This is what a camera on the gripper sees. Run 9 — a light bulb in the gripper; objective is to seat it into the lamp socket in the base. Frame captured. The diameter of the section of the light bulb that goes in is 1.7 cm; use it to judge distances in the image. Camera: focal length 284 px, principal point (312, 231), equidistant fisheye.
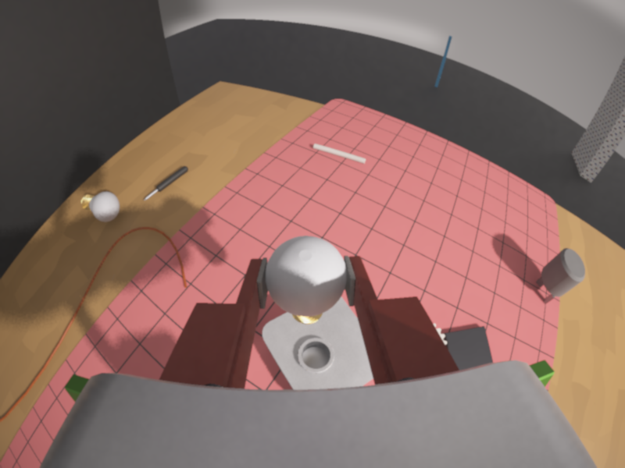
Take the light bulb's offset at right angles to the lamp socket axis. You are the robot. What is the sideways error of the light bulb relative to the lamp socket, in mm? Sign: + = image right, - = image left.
-6.9 mm
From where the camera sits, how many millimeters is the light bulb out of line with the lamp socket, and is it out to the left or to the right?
6.9 mm, to the left
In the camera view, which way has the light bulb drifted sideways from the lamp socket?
To the left
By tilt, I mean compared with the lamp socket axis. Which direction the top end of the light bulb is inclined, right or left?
It is inclined to the left.
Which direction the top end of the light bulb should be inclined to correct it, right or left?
It should be inclined to the right.
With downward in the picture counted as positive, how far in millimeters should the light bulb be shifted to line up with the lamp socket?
+14.6 mm
